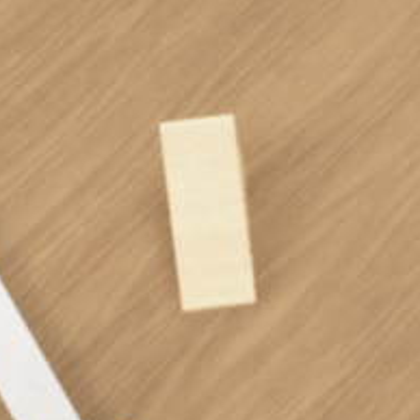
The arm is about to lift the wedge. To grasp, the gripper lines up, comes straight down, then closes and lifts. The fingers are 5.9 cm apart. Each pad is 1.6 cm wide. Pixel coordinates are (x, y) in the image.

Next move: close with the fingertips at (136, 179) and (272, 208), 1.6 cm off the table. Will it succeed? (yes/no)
yes
